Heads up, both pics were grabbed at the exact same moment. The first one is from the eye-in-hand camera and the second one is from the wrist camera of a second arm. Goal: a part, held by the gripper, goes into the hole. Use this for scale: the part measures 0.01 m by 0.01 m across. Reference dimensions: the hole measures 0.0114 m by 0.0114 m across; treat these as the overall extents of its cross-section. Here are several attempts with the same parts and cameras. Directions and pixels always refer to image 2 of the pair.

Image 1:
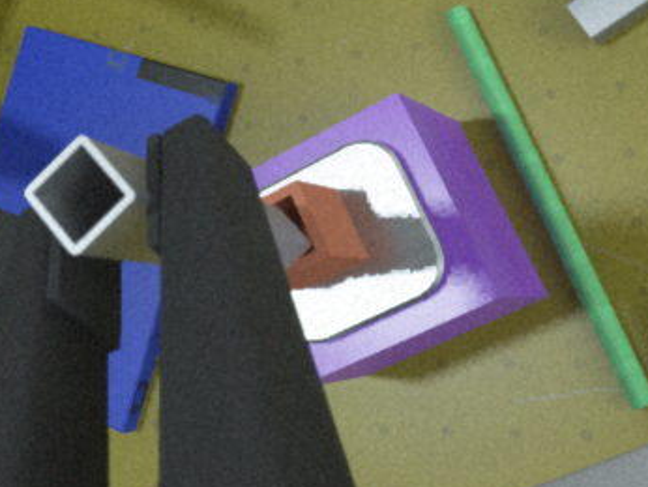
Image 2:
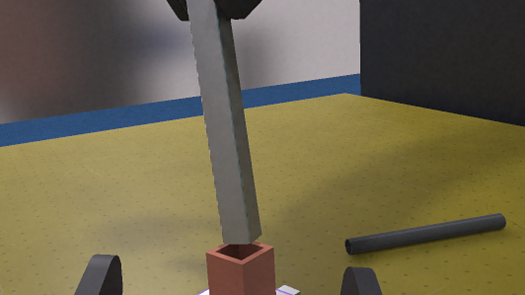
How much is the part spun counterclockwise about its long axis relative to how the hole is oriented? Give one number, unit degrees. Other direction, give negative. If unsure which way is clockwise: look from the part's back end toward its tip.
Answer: +18
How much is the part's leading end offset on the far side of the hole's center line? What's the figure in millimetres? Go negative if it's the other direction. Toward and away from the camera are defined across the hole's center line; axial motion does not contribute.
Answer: +1.3
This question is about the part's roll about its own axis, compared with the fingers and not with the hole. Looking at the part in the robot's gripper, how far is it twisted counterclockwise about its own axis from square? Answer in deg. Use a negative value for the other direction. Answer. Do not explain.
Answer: +18
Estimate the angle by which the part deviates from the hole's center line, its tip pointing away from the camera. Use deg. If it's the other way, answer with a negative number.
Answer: -7
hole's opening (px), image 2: (239, 249)
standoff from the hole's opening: 3.1 mm

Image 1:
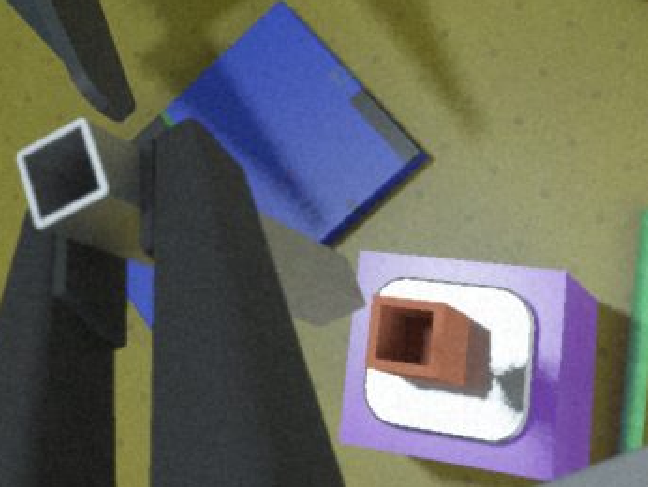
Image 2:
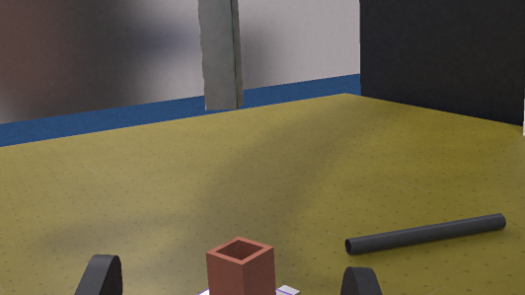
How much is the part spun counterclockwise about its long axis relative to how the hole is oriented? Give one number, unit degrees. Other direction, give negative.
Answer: +30
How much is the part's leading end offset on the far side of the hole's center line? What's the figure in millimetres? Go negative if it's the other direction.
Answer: -1.9
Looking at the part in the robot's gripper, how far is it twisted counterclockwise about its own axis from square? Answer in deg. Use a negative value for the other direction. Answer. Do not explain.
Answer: 0
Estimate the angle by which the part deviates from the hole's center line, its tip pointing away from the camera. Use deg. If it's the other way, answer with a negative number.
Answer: 0
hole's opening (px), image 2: (239, 249)
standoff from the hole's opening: 47.9 mm

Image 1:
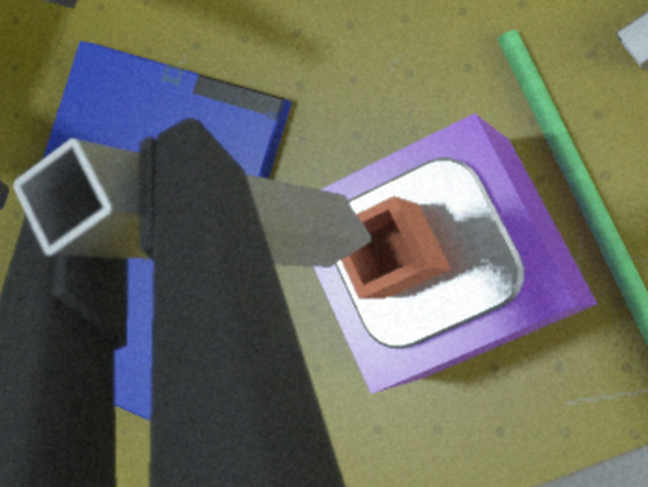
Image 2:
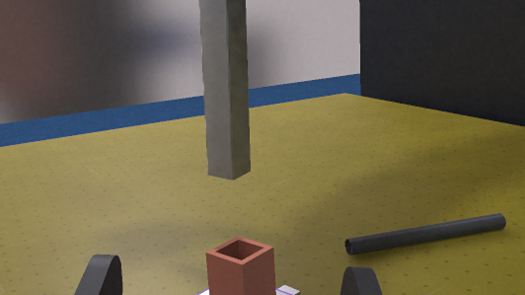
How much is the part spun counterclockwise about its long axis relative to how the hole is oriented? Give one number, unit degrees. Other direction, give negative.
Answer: +7
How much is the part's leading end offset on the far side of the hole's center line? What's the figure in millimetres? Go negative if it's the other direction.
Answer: -1.4
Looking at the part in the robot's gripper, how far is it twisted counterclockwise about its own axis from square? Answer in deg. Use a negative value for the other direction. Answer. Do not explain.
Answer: +7
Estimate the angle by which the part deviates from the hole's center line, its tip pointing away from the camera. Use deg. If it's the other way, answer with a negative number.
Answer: +3
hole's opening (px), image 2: (239, 249)
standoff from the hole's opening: 26.8 mm
